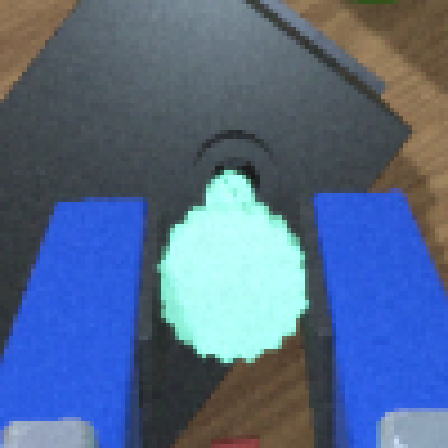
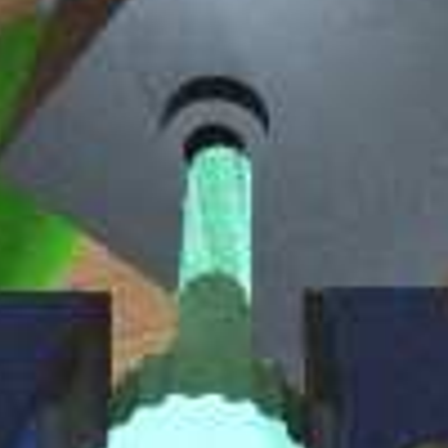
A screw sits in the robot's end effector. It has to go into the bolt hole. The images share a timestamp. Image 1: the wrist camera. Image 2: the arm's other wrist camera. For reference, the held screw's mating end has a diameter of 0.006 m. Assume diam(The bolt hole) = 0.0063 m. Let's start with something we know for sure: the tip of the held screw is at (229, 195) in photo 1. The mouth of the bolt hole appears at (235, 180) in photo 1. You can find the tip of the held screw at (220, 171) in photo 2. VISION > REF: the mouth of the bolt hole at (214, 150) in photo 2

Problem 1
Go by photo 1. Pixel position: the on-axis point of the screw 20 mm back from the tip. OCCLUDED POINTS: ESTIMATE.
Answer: (231, 230)
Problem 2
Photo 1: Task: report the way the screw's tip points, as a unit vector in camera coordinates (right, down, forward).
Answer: [0.01, 0.04, 1.00]
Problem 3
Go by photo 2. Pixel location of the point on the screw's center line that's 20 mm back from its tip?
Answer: (214, 287)
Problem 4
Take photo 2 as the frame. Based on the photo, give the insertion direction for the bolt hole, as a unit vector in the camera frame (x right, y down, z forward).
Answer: [0.04, -0.30, 0.95]
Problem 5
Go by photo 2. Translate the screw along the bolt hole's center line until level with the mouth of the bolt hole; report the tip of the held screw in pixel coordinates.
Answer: (221, 143)
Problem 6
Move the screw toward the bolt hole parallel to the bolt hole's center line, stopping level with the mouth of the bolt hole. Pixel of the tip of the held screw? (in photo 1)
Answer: (229, 186)
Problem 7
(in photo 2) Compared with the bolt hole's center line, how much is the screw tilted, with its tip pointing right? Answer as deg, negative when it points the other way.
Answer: 0
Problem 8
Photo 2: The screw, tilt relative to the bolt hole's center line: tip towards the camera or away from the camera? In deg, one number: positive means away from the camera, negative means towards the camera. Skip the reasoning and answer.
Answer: 0
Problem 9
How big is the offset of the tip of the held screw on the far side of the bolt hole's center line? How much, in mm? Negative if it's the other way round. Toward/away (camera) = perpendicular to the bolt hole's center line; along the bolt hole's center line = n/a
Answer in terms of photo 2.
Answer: -0.9
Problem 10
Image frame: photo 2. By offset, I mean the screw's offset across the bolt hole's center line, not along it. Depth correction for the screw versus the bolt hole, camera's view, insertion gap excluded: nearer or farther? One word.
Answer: farther
